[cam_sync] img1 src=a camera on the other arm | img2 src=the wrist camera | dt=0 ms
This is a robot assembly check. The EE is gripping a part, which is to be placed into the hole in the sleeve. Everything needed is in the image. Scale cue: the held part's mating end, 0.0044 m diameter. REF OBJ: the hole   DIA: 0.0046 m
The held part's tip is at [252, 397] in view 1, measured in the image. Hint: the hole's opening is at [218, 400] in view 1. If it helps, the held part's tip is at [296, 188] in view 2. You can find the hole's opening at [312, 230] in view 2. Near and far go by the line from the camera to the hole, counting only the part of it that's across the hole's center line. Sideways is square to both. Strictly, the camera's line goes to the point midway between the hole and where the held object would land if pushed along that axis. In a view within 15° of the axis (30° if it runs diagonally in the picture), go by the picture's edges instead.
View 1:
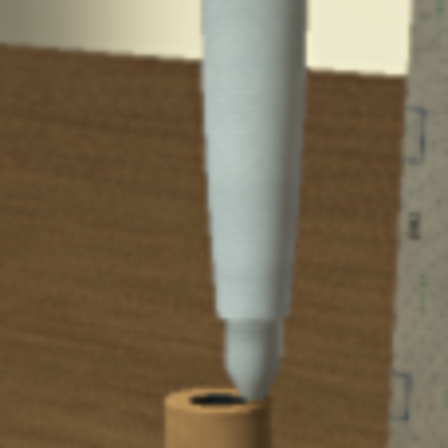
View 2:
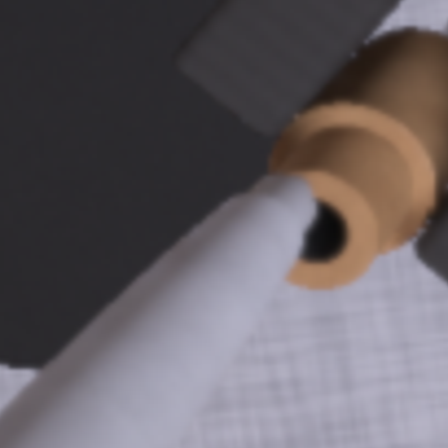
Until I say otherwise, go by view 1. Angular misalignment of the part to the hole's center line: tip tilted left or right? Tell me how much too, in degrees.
0°

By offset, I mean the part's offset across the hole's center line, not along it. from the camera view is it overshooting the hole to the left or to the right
to the right

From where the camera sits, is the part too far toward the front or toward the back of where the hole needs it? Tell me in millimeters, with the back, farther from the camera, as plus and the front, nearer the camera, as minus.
-2.0 mm

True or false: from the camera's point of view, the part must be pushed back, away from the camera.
True
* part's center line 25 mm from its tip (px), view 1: [254, 79]
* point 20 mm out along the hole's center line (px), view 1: [218, 153]
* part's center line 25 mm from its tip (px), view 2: [133, 381]
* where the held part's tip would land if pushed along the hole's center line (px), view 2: [299, 184]
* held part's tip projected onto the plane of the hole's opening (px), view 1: [252, 405]

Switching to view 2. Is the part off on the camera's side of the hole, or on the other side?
the camera's side

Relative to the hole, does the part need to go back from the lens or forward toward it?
Back from the lens, 2.3 mm.
